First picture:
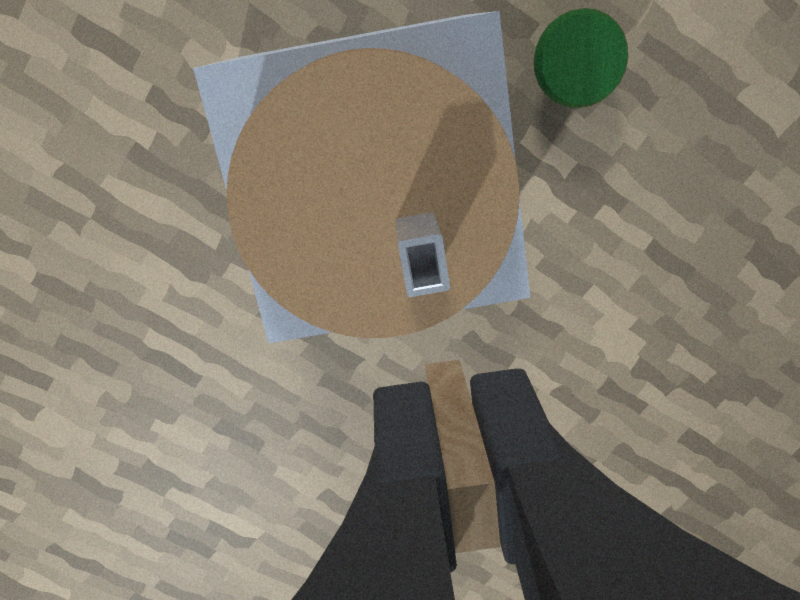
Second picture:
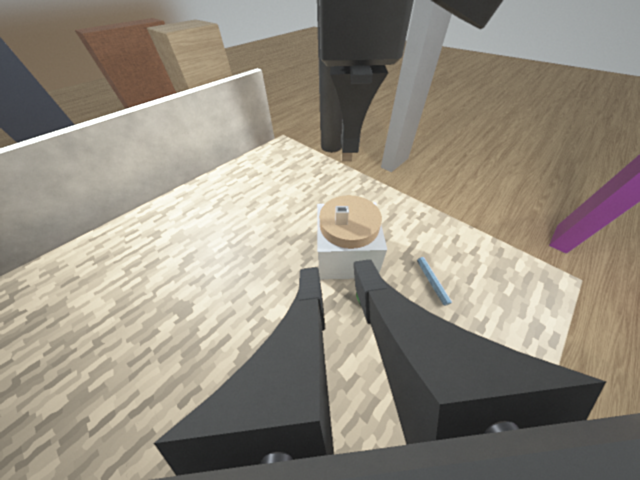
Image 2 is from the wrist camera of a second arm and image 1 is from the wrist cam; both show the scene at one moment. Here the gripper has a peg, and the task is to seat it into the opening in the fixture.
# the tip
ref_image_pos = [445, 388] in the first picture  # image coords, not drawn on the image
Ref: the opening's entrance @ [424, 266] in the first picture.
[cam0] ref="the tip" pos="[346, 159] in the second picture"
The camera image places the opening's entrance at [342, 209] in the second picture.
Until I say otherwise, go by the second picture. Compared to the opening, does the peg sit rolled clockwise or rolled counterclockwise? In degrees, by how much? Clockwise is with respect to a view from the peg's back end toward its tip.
Clockwise, 3°

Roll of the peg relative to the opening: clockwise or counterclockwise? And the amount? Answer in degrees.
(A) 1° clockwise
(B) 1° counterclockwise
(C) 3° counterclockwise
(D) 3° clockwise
D

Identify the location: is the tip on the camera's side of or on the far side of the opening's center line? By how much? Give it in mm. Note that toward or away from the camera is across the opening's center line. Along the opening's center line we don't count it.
Far side, 1 mm

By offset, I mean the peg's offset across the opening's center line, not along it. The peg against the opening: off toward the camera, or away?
away

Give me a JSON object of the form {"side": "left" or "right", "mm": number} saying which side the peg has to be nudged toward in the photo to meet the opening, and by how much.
{"side": "left", "mm": 1}

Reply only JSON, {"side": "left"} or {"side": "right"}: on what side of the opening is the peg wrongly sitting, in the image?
{"side": "right"}
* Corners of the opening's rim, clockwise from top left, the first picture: [407, 248], [434, 243], [441, 284], [414, 288]
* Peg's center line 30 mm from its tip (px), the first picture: [466, 482]
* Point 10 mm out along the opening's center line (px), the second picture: [342, 203]
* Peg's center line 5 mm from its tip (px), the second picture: [346, 155]
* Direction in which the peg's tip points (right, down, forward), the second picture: [0.03, 0.62, 0.79]
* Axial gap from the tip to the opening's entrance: 77 mm
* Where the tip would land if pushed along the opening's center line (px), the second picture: [343, 208]
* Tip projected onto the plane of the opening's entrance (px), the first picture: [419, 262]

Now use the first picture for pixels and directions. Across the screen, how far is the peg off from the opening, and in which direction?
1 mm to the left

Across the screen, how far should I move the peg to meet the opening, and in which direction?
1 mm to the right
